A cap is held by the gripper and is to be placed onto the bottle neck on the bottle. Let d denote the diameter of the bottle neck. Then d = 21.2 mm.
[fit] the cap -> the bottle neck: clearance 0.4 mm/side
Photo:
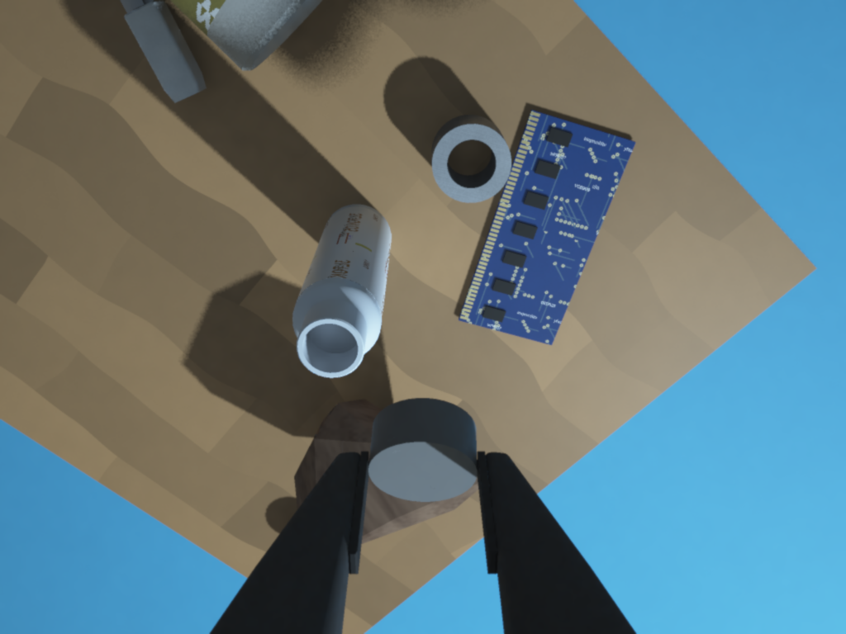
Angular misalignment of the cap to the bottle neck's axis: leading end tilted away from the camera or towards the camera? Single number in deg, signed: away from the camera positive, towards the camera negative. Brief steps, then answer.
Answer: If it were straight, the cap would be seen about 34° from end-on
It's seen about 54° from end-on
Its back end leans 54 - 34 = 20° away from the camera, so its leading end points towards the camera
Answer: -20
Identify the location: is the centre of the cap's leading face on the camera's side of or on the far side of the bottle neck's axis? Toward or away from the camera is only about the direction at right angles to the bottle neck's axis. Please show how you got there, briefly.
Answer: Leading end at (424, 429), bottle neck at (330, 348)
Gap along the axis ≈ 46.9 mm
Pushed straight on, it lands at (424, 344)
Its miss has a component of 15.2 px towards the camera
Scale that way ≈ 2.86 px/mm
Offset = 15.2 / 2.86 = 5.3 mm
Answer: Camera's side
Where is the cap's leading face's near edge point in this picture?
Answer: (431, 397)
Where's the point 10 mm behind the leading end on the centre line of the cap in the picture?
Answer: (423, 462)
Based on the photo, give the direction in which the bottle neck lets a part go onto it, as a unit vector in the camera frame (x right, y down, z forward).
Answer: [0.00, -0.42, 0.91]
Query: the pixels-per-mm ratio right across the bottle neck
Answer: 3.2
